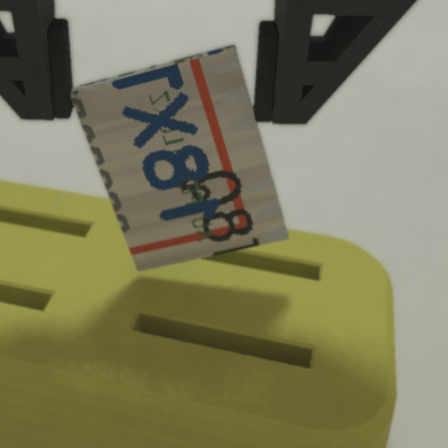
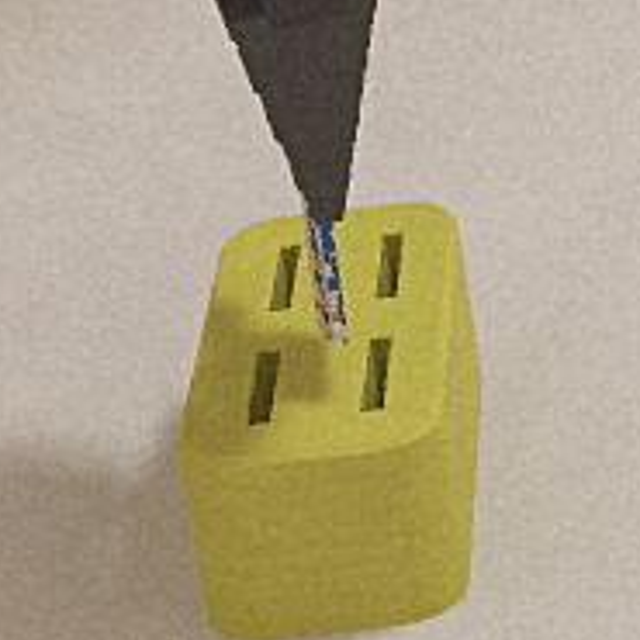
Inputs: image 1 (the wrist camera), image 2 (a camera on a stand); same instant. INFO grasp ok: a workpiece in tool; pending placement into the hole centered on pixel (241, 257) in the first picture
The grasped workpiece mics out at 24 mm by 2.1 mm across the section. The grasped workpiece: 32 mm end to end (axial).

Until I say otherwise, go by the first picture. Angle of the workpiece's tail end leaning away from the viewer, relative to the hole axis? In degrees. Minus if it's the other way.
2
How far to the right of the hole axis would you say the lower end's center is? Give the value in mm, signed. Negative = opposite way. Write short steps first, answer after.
Lower end at (212, 252), hole at (241, 257)
Gap along the axis ≈ 5.3 mm
Pushed straight in, it lands at (211, 278)
Its miss has a component of 28.9 px to the left
Scale that way ≈ 6.25 px/mm
Offset = 28.9 / 6.25 = 4.6 mm
Answer: -4.6
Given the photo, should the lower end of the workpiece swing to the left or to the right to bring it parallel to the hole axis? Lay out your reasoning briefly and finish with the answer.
Lower end at (212, 252)
30 mm back along its center line: (155, 81)
If it were straight, that would be at (220, 79)
The difference has a component of 65.3 px to the left
At about 7.25 px/mm, that's 65.3 / 7.25 = 9.0 mm
Its tail end leans asin(9.0 / 30) = 17° that way, so its lower end points to the right
Answer: Left
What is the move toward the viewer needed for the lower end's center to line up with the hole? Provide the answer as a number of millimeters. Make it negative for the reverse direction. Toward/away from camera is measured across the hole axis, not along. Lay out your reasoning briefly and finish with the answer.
The first picture: lower end at (212, 252), hole at (241, 257)
The second picture: lower end at (332, 334), hole at (375, 371)
Let g be the gap along the axis, d the offset away from the first picture's camera, and s the offset to the right in the first picture
s ≈ -4.6 mm
In the first picture it looks 0.3 mm out along the axis: 0.76 g + 0.65 d + 0.02 s = 0.3
In the second picture it looks -5.6 mm across the axis (right is positive): 1.0 d + 0.02 s = -5.6
Solving: g = 5.2 mm, d = -5.5 mm
Answer: -5.5
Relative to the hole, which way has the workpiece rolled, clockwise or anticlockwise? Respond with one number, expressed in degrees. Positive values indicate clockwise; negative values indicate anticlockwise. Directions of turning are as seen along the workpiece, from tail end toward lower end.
-13
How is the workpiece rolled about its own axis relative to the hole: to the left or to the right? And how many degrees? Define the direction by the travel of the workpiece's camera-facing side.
13 degrees right
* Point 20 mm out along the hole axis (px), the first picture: (248, 154)
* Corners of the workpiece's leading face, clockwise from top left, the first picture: (139, 264), (287, 231), (289, 239), (138, 272)
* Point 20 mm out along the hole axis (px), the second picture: (356, 253)
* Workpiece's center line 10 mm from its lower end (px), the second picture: (324, 270)
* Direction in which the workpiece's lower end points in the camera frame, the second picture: [0.13, 0.99, -0.04]
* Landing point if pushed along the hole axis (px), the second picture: (337, 365)
